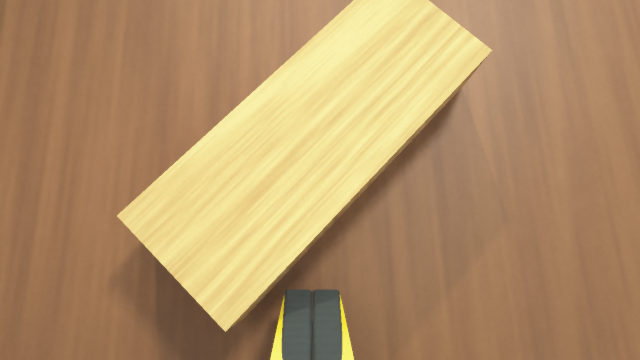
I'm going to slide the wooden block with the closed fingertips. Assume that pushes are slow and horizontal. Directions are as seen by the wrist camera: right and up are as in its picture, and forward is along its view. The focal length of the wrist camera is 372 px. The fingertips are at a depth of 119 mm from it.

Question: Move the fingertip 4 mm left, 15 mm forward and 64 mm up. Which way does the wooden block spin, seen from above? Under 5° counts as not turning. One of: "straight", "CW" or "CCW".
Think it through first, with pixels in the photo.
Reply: The push goes from (312, 299) to (301, 108).
In the photo, it goes mostly up.
The center of mass is at (316, 141).
The push's line passes left of the center of mass.
Pushing up, left of the center of mass, turns it clockwise.
Answer: CW
